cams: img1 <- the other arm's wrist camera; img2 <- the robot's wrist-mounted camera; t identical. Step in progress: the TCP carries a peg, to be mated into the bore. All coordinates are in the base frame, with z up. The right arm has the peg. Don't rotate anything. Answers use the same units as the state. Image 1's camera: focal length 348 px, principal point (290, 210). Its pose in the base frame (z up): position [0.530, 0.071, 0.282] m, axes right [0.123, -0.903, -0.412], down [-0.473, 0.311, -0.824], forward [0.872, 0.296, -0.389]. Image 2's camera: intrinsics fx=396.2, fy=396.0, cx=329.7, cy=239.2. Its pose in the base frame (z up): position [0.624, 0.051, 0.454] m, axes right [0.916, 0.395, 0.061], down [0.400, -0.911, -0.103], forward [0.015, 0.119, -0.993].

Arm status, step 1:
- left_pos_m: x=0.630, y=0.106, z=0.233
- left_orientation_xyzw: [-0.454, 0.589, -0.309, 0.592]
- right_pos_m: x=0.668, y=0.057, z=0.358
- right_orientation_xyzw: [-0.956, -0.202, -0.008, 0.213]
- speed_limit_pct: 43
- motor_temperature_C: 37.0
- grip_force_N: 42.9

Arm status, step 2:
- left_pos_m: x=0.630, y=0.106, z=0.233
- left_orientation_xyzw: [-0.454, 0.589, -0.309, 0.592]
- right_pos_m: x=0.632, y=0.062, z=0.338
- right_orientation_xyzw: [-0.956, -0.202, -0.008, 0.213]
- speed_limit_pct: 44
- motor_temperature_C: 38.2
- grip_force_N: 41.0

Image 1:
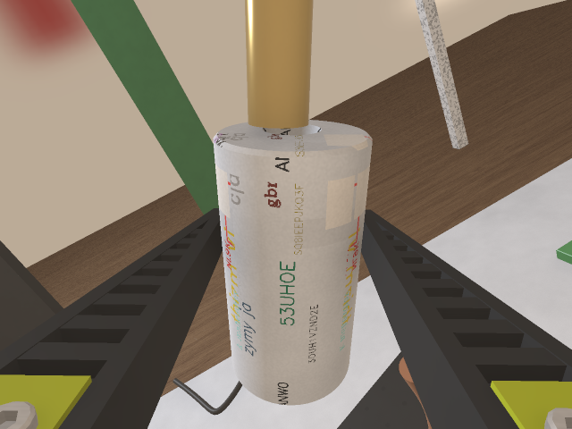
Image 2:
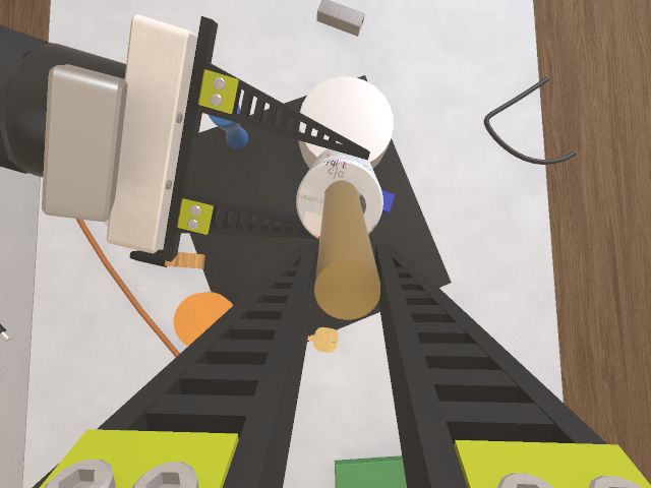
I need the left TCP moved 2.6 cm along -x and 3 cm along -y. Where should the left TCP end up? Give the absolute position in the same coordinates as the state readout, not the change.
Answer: x=0.604, y=0.076, z=0.233
